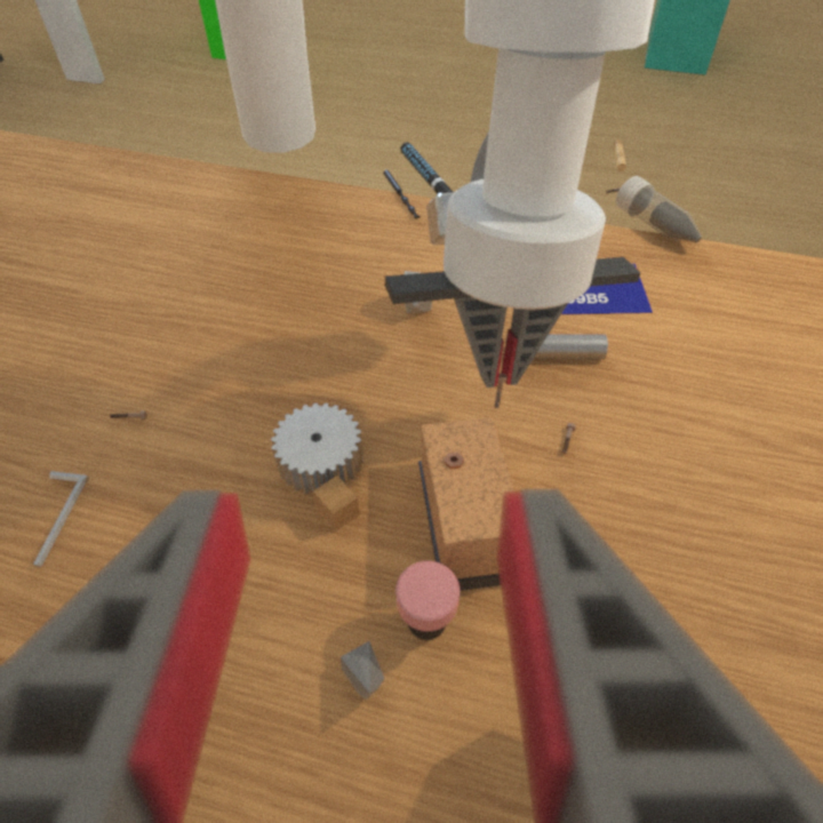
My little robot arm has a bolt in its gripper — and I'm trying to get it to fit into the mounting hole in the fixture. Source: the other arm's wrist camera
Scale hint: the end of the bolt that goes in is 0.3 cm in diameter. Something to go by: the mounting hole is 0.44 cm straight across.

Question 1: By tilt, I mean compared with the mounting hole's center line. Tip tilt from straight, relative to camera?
5° toward the camera.
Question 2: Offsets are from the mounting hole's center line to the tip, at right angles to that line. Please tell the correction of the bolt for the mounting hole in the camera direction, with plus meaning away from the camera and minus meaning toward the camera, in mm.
-40 mm
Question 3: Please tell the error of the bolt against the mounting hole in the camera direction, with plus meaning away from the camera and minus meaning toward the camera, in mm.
+40 mm
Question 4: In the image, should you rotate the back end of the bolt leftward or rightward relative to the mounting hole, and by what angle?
Leftward, 3°
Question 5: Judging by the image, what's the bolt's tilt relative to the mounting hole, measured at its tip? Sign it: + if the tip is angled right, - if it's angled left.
-3°
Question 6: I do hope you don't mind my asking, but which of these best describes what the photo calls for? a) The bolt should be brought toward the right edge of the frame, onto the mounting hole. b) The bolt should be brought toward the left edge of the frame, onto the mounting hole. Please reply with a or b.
b
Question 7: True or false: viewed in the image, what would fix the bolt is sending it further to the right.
False
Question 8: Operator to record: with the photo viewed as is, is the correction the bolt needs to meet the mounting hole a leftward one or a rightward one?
Leftward
